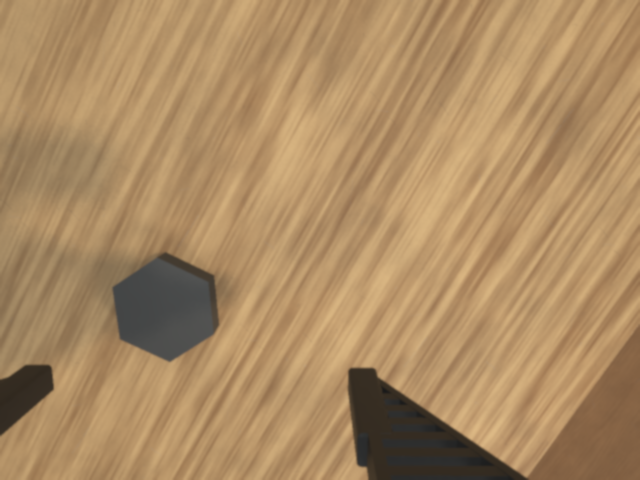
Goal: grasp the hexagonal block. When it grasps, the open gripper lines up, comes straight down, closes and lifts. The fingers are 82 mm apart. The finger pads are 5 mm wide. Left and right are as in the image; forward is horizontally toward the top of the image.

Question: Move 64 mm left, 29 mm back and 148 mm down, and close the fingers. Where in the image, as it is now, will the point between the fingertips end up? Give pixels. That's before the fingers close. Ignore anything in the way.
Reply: (162, 304)

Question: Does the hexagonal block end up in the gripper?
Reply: Yes.

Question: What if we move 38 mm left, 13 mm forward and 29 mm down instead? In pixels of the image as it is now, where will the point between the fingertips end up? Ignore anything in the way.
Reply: (108, 302)

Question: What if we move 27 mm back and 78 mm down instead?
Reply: (248, 349)

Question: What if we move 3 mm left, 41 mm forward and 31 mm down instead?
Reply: (211, 219)

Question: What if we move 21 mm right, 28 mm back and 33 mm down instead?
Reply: (287, 404)
